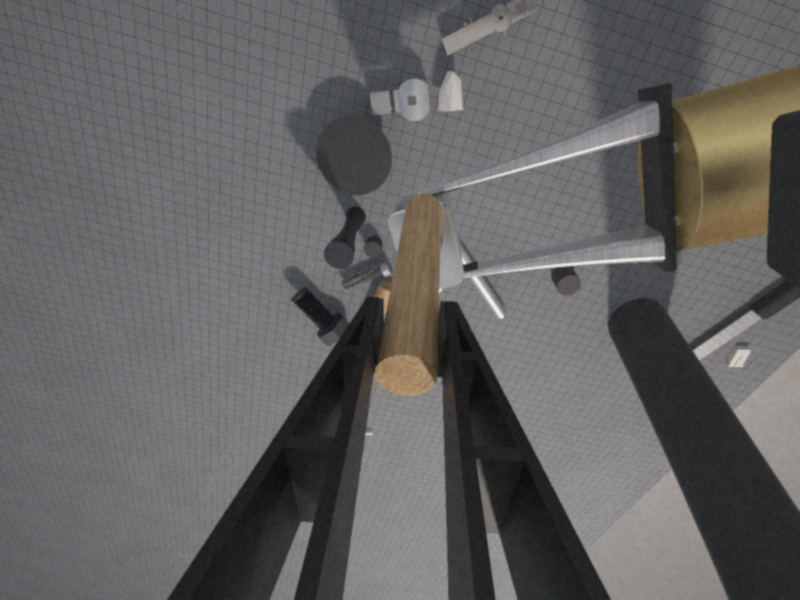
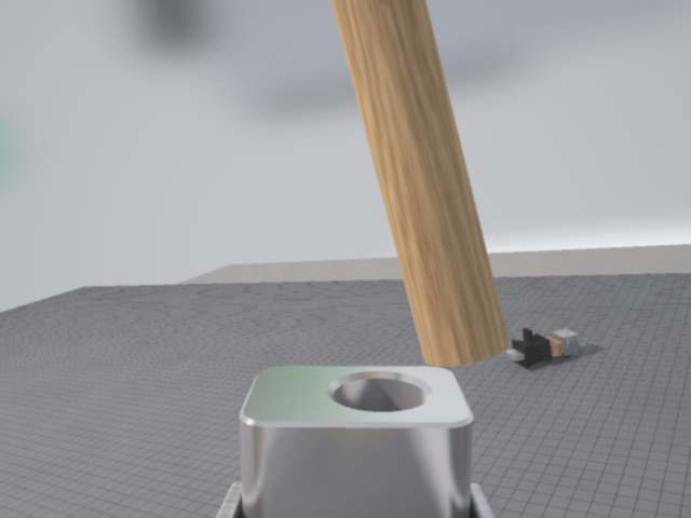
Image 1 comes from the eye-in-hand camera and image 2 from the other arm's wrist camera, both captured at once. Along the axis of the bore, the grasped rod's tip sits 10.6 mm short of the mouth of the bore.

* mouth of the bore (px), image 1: (423, 241)
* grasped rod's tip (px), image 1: (423, 210)
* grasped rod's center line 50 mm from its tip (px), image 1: (416, 273)
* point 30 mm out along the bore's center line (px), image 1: (419, 260)
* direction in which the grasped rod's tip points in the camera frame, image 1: [0.08, -0.63, 0.77]
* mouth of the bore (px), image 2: (379, 390)
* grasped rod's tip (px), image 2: (466, 350)
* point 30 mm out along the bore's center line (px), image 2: (380, 249)
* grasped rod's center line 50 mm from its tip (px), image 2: (403, 101)
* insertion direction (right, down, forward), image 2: [0.00, 0.98, 0.18]
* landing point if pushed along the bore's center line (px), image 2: (464, 400)
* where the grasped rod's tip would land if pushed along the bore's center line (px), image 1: (424, 206)
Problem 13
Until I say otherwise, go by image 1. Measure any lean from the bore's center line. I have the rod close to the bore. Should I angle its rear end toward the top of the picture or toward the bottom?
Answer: Top
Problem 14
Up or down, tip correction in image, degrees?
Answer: Down 15°
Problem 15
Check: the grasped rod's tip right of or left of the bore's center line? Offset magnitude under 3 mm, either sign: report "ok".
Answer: ok
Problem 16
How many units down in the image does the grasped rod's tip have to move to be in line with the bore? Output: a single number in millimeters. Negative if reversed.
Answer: 17.7
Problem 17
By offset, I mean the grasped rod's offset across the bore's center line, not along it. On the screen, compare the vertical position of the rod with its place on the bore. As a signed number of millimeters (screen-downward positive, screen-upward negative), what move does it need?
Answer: +17.7 mm
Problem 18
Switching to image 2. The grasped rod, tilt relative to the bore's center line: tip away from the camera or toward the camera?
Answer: toward
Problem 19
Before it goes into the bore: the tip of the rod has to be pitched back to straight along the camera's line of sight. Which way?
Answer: Away from the lens
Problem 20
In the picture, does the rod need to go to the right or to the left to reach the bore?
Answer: It needs to go to the left.
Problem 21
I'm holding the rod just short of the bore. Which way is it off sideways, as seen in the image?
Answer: Right.
